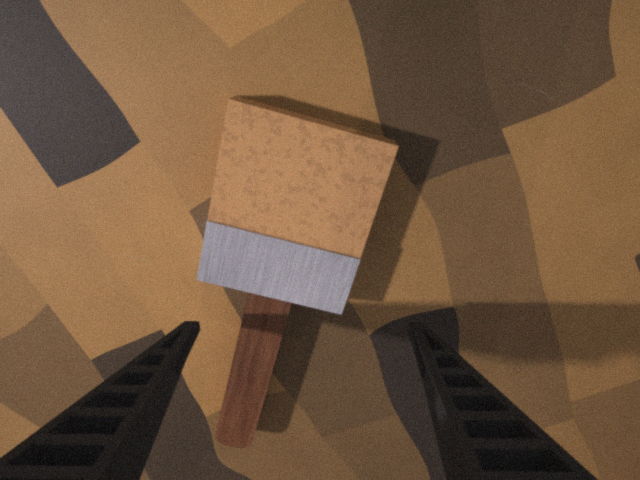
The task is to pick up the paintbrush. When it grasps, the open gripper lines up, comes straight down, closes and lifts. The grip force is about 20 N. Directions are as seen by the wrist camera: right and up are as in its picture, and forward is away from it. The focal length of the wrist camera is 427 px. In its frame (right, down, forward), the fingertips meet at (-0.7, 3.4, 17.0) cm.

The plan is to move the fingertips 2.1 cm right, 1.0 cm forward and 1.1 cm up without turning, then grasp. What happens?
A finger hits the paintbrush on the way in.

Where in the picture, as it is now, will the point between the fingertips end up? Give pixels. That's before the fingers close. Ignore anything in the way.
(353, 294)

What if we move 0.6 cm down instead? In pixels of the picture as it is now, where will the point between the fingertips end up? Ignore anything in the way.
(304, 340)

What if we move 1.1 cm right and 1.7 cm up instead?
(331, 284)
